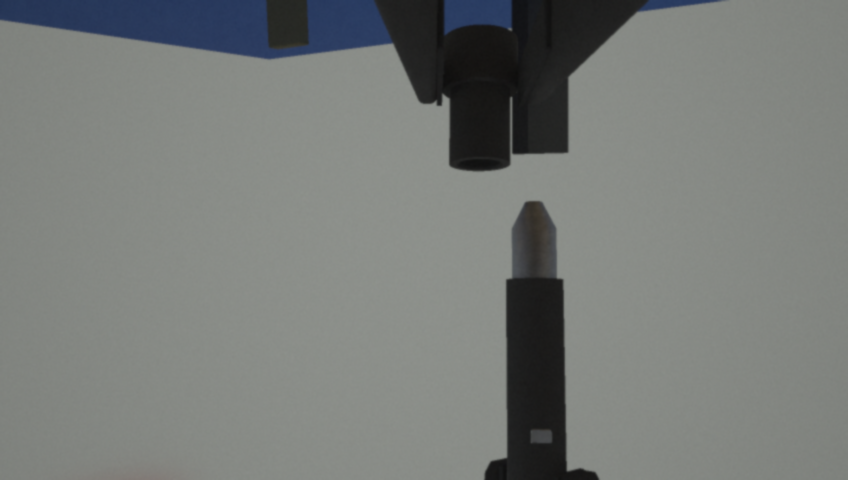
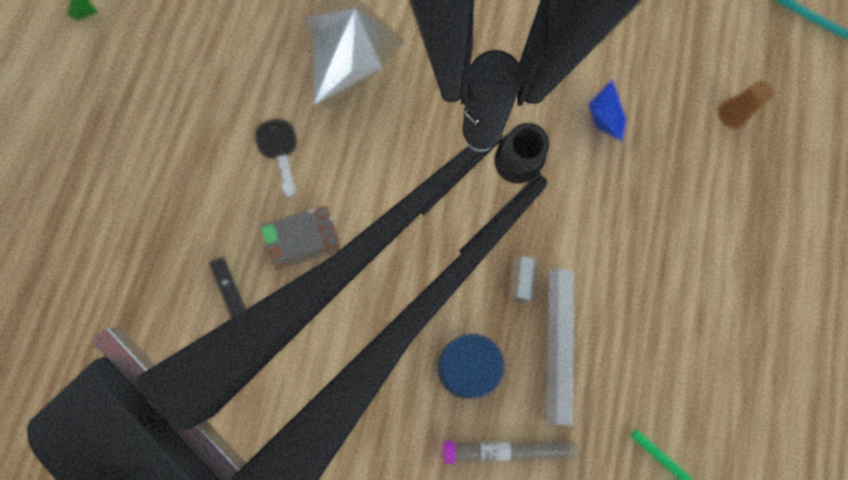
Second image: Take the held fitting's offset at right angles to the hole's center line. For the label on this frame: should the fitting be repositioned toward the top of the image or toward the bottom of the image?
Top
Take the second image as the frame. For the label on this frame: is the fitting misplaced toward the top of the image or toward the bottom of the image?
Bottom
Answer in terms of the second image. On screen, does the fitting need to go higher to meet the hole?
Yes
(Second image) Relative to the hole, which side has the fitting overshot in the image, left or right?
Left
